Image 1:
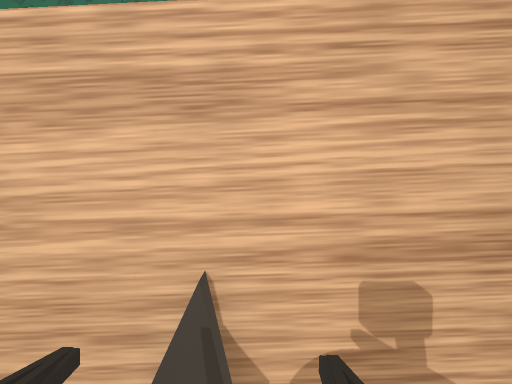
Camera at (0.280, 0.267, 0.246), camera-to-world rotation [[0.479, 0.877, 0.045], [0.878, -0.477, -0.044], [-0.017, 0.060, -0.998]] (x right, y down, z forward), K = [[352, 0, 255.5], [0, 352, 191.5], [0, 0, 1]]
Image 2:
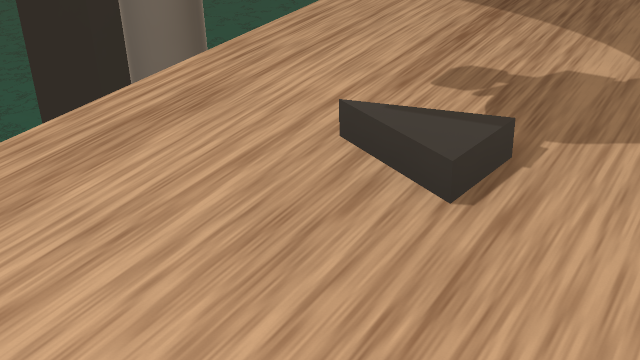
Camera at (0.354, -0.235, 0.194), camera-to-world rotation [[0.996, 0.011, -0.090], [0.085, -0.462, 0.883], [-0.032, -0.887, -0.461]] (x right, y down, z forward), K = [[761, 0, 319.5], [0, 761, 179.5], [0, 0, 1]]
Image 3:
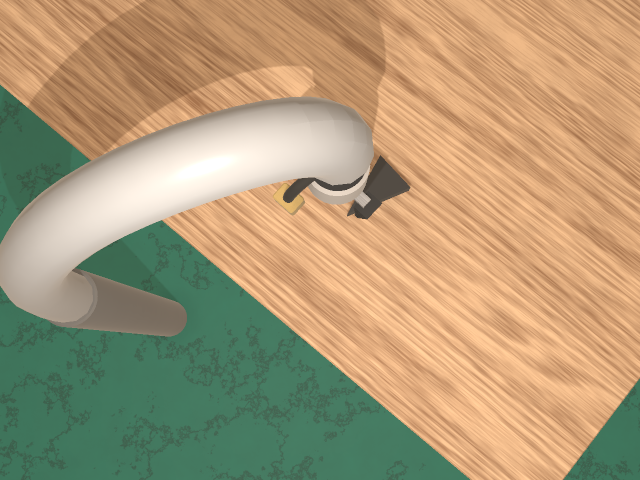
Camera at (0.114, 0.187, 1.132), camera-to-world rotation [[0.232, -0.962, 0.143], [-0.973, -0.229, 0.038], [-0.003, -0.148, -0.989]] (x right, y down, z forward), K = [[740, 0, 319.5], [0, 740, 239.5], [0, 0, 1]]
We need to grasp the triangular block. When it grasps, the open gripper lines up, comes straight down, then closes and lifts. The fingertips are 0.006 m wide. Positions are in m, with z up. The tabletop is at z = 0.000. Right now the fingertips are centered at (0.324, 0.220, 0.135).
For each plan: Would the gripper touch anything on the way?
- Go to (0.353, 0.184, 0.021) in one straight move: No
